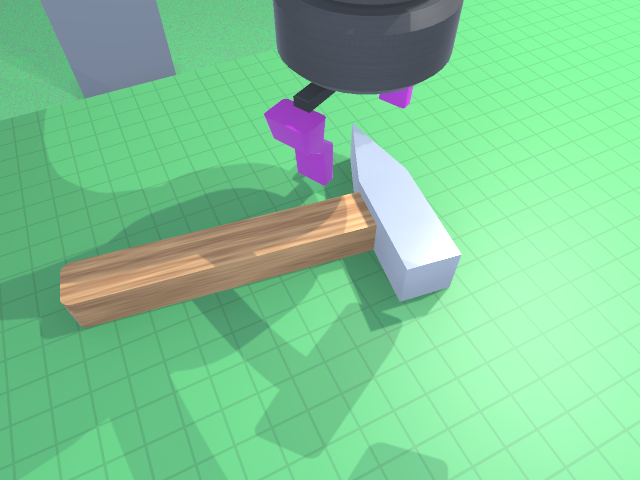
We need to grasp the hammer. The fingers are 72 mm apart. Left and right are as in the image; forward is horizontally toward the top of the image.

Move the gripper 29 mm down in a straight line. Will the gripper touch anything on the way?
Yes.
